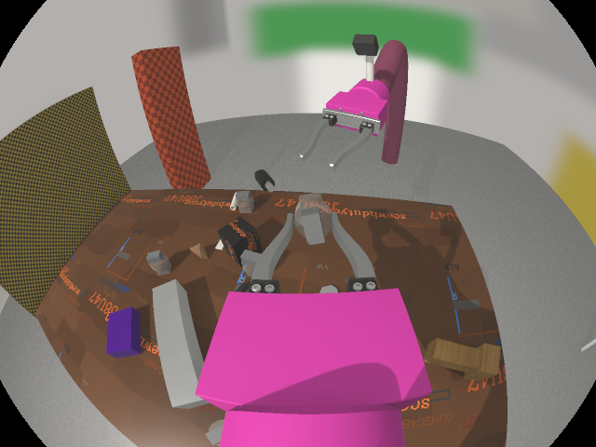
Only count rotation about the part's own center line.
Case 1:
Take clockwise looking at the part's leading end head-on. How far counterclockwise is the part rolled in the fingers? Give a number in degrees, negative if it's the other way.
-10

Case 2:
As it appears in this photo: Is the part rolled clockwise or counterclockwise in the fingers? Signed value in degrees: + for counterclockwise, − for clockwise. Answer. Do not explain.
10

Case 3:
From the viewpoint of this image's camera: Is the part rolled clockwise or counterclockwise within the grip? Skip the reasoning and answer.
counterclockwise

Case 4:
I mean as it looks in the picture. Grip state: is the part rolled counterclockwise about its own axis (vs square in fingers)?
yes
